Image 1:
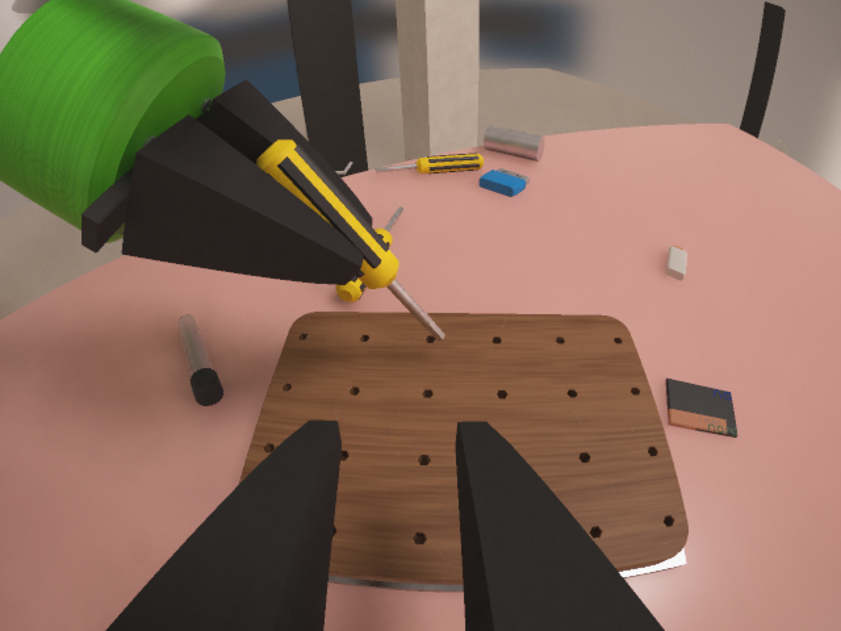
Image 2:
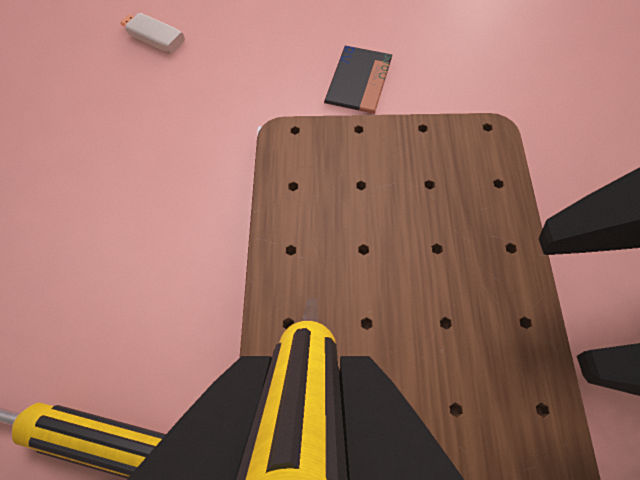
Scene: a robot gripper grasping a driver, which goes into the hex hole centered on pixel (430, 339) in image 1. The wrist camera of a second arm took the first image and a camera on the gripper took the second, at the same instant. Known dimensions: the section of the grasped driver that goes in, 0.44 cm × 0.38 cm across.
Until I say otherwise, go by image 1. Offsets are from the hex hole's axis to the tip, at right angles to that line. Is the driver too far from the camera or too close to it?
Too close to the camera, by 9 mm.
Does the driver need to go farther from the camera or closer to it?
Farther from the camera, by 9 mm.
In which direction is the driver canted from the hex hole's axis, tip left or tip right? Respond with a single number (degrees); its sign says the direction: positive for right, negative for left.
32
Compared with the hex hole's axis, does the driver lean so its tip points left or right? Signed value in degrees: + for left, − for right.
-32
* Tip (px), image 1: [440, 337]
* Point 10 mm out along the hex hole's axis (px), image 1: [429, 323]
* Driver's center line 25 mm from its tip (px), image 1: [405, 298]
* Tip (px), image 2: [312, 303]
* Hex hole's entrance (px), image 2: [288, 324]
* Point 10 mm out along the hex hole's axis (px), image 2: [285, 317]
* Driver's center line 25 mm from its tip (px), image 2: [309, 328]
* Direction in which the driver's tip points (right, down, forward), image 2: [0.00, -0.16, 0.99]
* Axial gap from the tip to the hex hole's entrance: 12 mm
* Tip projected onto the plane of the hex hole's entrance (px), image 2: [313, 311]
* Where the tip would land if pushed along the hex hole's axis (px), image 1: [440, 355]
